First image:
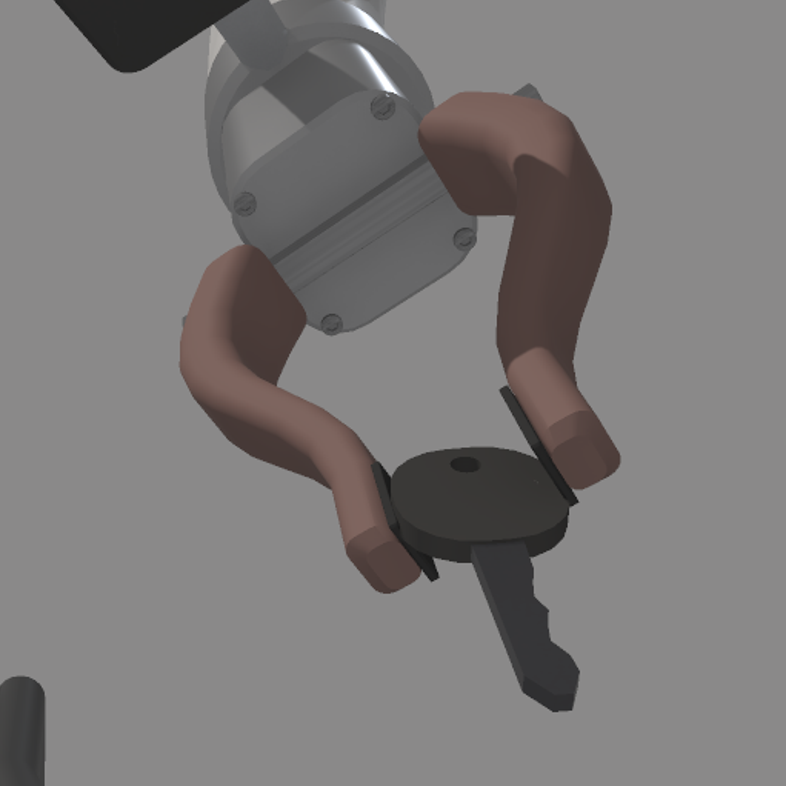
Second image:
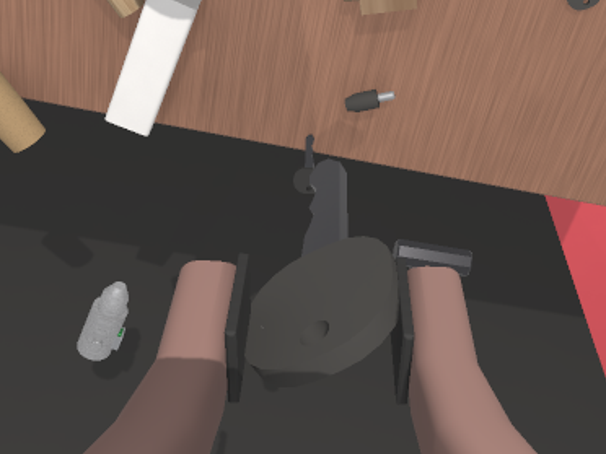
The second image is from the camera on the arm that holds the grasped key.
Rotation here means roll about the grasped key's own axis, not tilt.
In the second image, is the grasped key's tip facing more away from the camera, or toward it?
away

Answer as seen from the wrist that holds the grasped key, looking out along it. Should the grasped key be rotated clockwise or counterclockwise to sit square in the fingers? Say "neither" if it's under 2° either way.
clockwise

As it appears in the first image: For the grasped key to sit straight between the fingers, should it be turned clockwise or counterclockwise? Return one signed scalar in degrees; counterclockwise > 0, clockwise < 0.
30.7

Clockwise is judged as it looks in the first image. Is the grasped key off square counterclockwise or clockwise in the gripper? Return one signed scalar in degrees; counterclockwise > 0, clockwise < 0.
-30.7
